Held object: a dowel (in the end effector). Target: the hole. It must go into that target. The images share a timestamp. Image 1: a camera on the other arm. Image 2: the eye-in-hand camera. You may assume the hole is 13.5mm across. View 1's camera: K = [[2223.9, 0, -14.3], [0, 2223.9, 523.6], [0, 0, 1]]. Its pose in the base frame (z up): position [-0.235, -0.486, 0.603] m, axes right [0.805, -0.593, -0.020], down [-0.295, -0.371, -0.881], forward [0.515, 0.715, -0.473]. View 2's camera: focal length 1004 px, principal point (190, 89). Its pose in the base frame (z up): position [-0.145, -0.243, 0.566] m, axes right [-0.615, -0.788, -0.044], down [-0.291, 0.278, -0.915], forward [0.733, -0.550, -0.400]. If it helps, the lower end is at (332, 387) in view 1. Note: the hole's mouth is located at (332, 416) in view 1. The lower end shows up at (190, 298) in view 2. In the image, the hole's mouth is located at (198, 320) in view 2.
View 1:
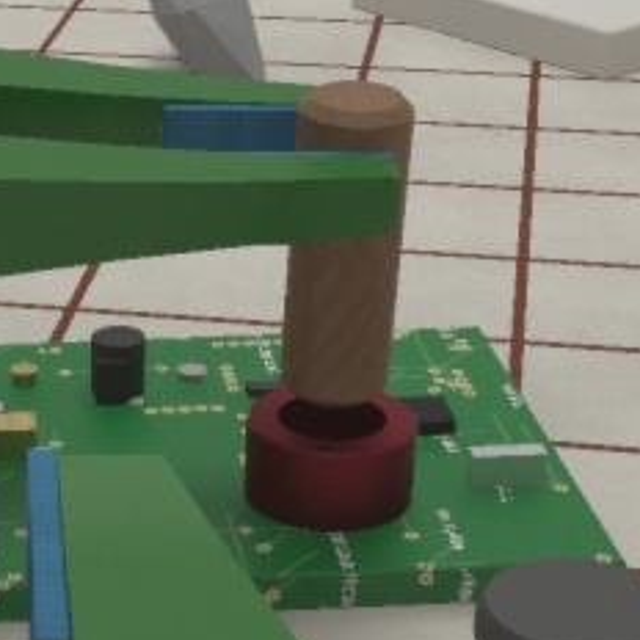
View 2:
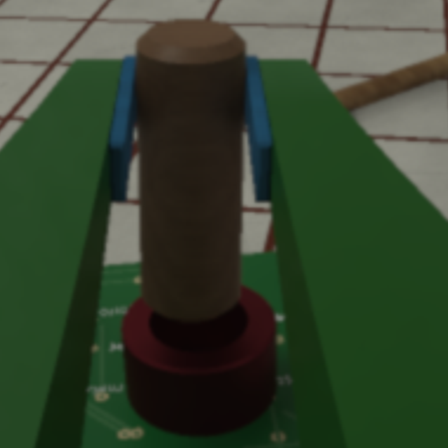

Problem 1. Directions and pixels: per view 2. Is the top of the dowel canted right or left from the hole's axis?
Right
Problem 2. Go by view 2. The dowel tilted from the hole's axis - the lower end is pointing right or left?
Left
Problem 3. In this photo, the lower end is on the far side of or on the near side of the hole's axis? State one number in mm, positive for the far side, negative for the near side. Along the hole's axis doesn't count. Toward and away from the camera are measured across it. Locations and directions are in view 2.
0
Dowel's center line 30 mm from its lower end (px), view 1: (352, 157)
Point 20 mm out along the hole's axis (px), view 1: (341, 265)
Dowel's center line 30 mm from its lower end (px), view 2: (190, 90)
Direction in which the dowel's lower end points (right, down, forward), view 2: [0.00, 0.92, 0.38]
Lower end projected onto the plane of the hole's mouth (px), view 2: (191, 320)
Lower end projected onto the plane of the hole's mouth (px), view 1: (331, 413)
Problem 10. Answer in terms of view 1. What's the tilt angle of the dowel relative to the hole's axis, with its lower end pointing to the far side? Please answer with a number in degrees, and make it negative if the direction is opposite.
2
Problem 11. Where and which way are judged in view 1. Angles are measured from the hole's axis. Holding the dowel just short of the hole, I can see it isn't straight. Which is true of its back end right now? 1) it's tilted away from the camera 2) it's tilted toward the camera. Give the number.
2
